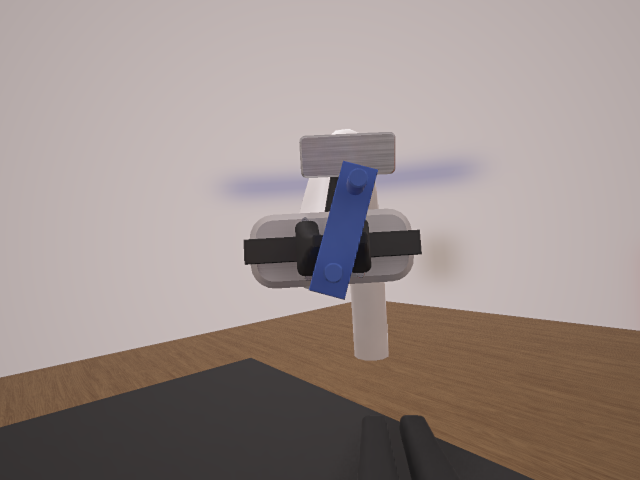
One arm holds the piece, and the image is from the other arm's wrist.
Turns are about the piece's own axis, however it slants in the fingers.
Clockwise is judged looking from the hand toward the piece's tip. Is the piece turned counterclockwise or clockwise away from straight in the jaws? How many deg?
18° counterclockwise
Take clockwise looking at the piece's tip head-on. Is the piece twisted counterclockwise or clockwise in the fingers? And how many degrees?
18° clockwise
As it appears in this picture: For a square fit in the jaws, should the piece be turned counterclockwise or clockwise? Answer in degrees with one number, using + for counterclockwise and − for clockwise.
18
